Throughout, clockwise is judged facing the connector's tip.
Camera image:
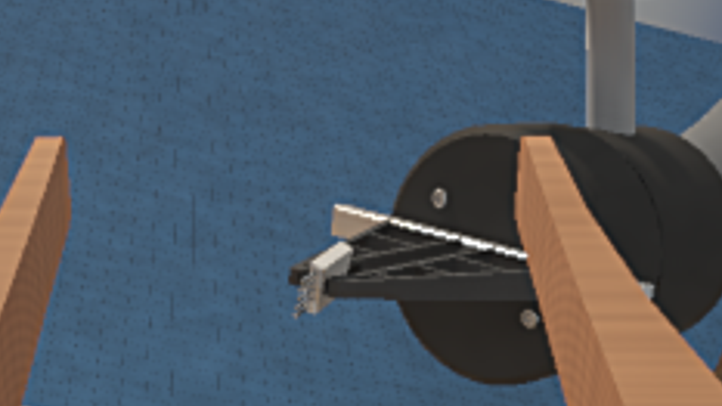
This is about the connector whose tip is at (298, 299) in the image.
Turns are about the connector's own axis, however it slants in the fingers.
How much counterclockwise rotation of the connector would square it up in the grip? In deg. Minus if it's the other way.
18
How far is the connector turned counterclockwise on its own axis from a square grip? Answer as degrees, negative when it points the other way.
-18
